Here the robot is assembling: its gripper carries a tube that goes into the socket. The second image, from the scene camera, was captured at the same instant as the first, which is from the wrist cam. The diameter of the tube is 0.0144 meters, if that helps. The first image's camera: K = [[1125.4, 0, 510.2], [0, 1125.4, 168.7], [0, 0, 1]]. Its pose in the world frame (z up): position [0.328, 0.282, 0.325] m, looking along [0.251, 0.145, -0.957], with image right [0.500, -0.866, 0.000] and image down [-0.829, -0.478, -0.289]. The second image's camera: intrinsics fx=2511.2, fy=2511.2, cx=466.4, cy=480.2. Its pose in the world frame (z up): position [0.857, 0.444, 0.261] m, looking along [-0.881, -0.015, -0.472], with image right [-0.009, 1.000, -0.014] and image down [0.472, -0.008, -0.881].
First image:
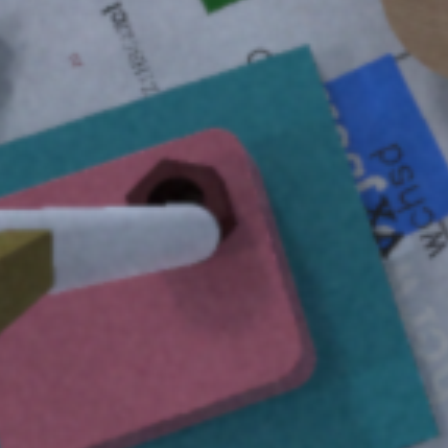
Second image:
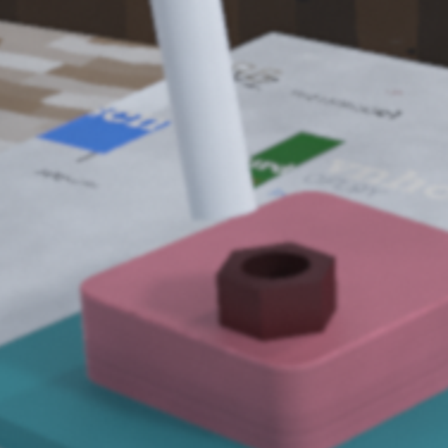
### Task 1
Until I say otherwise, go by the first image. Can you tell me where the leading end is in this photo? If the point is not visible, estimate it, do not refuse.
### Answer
x=189, y=234

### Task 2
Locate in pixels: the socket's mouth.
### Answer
x=175, y=204

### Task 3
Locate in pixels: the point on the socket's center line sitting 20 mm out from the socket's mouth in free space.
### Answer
x=152, y=183

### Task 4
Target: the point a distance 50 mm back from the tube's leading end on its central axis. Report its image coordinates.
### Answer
x=121, y=242

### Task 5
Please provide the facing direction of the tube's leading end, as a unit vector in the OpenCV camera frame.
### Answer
[-0.01, 0.03, 1.00]

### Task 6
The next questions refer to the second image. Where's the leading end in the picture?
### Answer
x=223, y=213

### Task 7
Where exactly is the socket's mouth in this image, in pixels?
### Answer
x=275, y=265

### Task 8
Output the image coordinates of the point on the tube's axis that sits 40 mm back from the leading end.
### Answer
x=190, y=30

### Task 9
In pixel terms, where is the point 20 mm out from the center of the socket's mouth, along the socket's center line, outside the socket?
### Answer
x=271, y=179

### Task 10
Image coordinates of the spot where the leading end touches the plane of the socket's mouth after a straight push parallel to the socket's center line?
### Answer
x=225, y=256

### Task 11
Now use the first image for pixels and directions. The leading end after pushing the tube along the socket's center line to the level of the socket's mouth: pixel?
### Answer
x=200, y=243

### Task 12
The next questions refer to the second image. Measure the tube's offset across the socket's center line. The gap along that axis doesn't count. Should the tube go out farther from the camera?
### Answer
No

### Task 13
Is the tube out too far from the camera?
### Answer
Yes

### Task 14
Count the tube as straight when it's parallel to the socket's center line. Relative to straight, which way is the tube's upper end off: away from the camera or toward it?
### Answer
Its upper end is off away from the camera.

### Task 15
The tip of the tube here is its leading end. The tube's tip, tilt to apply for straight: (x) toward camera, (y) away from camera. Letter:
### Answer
y

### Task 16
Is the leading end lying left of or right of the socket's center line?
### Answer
left

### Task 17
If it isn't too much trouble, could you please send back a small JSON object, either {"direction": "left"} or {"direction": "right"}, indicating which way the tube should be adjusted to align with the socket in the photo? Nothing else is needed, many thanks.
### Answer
{"direction": "right"}

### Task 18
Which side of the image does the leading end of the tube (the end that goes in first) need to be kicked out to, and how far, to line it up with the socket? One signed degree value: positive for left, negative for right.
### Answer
6°
